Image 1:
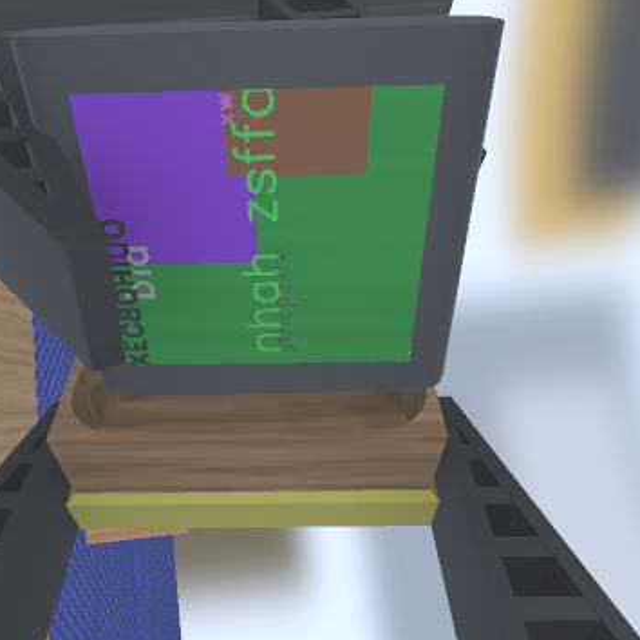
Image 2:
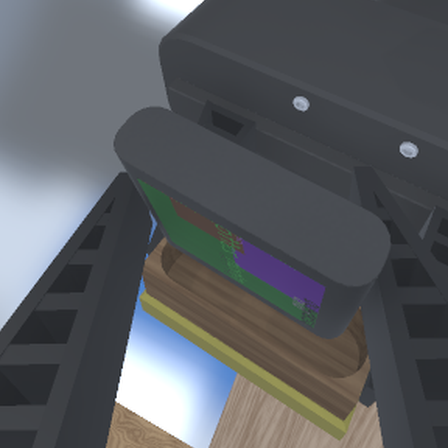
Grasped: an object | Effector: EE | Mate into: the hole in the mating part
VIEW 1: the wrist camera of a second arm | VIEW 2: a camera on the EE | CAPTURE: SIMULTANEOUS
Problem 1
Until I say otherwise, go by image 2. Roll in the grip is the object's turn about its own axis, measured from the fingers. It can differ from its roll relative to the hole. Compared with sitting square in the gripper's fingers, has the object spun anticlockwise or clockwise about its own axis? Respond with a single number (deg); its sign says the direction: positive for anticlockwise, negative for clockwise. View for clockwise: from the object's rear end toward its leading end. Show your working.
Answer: Across its leading end, its midline runs from (171, 216) to (349, 321)
Square in the fingers, that would run from (151, 267) to (358, 263)
So it's rolled about 31° clockwise
Final answer: -31
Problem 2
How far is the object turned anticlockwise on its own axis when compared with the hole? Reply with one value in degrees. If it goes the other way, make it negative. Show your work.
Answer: Across its leading end, its midline runs from (171, 216) to (349, 321)
Matched to the hole, that would run from (170, 217) to (350, 320)
So it's rolled about 1° clockwise
Final answer: -1
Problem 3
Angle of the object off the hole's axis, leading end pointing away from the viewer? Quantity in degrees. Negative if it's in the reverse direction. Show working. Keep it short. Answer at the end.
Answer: If it were straight, the object would be seen about 27° from end-on
It's seen about 17° from end-on
Its rear end leans 27 - 17 = 10° toward the viewer, so its leading end points away from the viewer
Final answer: 10
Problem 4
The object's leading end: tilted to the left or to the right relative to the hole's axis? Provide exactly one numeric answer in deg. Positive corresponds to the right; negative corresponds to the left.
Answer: 4
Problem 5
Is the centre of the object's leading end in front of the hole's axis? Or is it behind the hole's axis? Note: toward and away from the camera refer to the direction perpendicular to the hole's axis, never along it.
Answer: Behind
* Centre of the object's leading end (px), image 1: (270, 366)
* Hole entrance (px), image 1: (248, 382)
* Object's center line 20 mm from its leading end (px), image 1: (264, 236)
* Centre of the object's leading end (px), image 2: (254, 265)
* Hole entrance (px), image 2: (261, 291)
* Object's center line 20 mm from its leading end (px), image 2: (249, 235)
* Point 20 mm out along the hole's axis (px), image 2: (267, 249)
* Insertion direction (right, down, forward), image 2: [-0.06, 0.71, 0.70]
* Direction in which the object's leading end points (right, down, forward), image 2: [0.03, 0.57, 0.82]
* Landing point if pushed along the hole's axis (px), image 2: (253, 277)
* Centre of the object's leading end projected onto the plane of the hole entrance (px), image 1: (271, 392)
